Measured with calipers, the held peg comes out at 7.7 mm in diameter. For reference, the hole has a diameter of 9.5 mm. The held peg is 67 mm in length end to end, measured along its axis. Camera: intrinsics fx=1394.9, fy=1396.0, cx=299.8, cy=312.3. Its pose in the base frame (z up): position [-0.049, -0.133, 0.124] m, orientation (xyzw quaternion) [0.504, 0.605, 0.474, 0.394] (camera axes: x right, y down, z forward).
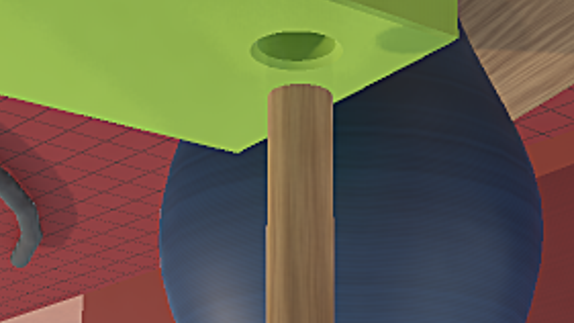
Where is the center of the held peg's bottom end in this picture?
[300, 96]
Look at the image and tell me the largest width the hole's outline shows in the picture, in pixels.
78
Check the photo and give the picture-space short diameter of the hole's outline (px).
33
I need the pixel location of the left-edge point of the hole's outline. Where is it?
[257, 51]
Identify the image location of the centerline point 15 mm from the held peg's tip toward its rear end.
[300, 216]
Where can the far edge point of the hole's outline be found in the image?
[296, 67]
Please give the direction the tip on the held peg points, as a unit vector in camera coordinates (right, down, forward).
[0.00, -0.97, 0.24]
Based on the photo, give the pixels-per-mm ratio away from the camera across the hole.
3.5
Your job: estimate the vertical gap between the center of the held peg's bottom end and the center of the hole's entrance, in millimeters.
6.1
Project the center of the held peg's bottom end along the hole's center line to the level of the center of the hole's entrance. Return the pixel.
[300, 49]
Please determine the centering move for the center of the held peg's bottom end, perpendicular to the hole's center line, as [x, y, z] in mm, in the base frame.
[0.7, -0.3, 0.0]
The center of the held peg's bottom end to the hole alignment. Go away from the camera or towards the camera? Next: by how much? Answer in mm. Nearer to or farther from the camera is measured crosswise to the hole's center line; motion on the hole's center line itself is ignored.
0.7 mm away
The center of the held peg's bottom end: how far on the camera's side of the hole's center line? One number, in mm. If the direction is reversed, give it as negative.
0.7
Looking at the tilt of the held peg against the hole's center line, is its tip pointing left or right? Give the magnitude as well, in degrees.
0 degrees
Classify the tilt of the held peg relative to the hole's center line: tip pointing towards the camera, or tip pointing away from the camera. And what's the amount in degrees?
0 degrees
